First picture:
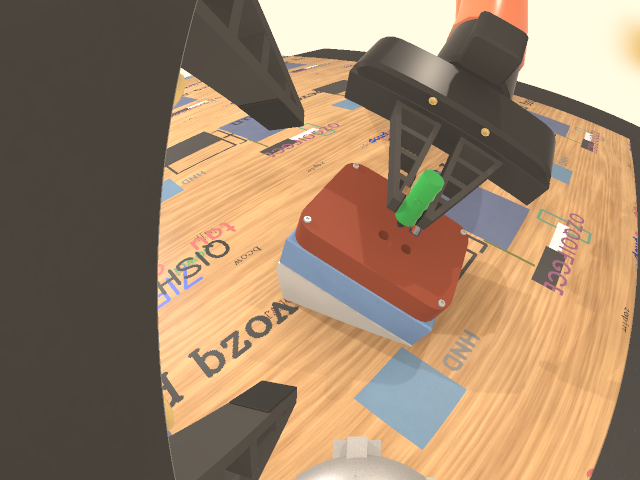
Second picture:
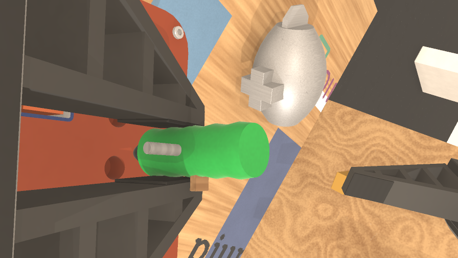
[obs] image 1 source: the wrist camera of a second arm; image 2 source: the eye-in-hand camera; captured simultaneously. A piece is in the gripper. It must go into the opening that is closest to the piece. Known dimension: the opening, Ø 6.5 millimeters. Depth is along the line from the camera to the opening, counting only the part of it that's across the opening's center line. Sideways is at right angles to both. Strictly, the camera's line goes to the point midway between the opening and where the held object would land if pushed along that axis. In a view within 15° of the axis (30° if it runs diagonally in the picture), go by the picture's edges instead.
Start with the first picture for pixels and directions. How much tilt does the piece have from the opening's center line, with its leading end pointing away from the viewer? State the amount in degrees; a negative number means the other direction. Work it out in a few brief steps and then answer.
Leading end at (399, 225)
30 mm back along its center line: (428, 185)
If it were straight, that would be at (426, 184)
The difference has a component of 0.3 px toward the viewer
At about 1.15 px/mm, that's 0.3 / 1.15 = 0.3 mm
Its tail end leans asin(0.3 / 30) = 1° that way, so its leading end points away from the viewer
So: 1
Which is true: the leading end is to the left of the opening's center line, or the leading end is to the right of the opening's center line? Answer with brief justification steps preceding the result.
Leading end at (399, 225), opening at (383, 235)
Gap along the axis ≈ 10.9 mm
Pushed straight in, it lands at (391, 238)
Its miss has a component of 7.6 px to the right
Scale that way ≈ 1.85 px/mm
Offset = 7.6 / 1.85 = 4.1 mm
So: Right
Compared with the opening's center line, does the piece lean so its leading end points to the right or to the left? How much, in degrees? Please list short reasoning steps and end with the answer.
Leading end at (399, 225)
30 mm back along its center line: (428, 185)
If it were straight, that would be at (426, 184)
The difference has a component of 2.4 px to the right
At about 2.18 px/mm, that's 2.4 / 2.18 = 1.1 mm
Its tail end leans asin(1.1 / 30) = 2° that way, so its leading end points to the left
So: Left, 2 degrees
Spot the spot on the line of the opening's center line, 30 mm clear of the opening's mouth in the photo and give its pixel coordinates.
(408, 196)
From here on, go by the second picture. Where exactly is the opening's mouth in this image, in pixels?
(114, 167)
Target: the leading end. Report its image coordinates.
(138, 152)
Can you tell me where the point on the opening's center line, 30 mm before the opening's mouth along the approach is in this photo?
(195, 173)
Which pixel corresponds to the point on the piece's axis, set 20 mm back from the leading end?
(196, 151)
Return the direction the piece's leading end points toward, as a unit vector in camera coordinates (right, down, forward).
[-0.79, 0.05, 0.61]
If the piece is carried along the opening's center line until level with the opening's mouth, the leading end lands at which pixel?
(112, 152)
